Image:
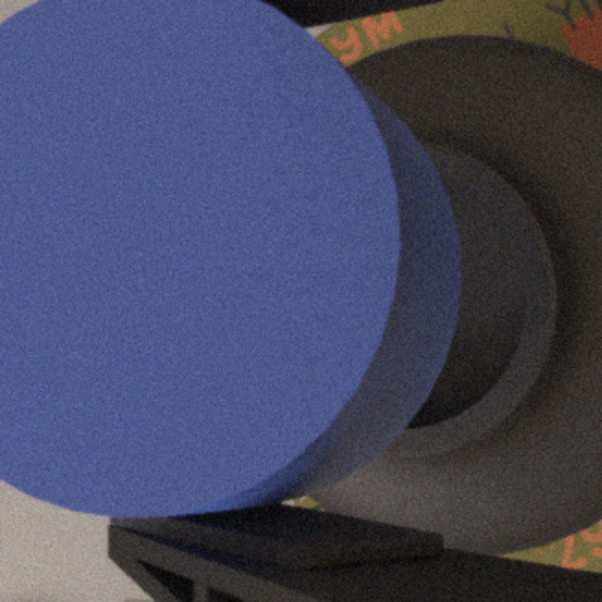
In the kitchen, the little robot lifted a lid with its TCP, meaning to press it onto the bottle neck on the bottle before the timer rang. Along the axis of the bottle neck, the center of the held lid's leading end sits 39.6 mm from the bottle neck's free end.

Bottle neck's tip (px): (396, 298)
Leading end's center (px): (235, 278)
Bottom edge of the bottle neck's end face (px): (402, 451)
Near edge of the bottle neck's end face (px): (548, 293)
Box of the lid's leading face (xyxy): [24, 56, 460, 506]
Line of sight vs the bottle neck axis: 16°
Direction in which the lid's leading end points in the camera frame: [0.28, 0.10, 0.96]
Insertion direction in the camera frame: [0.37, 0.00, 0.93]
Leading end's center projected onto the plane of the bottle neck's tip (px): (364, 276)

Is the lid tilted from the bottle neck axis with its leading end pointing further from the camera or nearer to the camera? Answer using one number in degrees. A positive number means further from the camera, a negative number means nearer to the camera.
6

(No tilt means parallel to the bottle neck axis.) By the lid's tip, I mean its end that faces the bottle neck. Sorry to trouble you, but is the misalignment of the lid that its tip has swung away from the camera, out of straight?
Yes

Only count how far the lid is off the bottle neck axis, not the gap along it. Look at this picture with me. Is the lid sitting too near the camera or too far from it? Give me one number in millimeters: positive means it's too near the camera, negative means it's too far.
-3.7 mm

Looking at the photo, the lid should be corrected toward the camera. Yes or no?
Yes

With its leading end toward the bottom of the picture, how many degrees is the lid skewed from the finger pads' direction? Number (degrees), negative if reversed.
6

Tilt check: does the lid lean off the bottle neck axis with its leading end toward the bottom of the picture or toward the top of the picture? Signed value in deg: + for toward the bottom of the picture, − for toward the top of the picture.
5

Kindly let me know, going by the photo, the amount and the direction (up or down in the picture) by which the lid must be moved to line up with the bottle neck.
Down, 2.6 mm

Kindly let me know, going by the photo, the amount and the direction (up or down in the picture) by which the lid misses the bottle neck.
Up, 2.6 mm
